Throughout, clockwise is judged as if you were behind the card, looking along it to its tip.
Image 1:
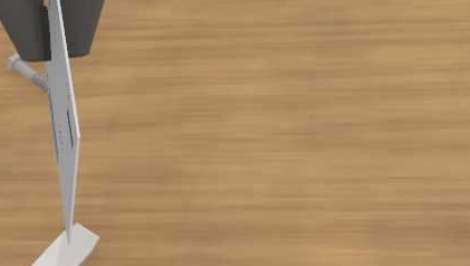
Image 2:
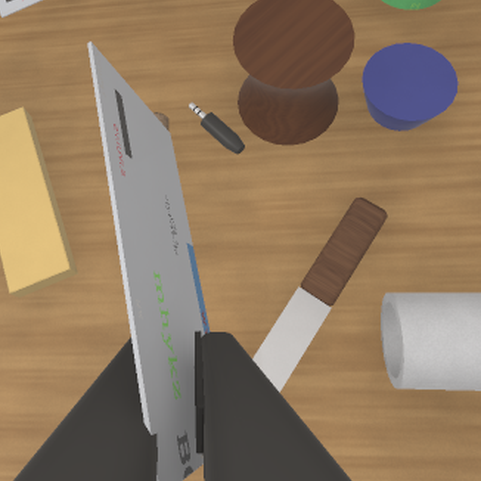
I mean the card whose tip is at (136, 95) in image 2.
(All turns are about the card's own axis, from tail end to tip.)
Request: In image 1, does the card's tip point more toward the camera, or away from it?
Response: Toward
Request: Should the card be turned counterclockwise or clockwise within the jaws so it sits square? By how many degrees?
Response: Clockwise, 17 degrees
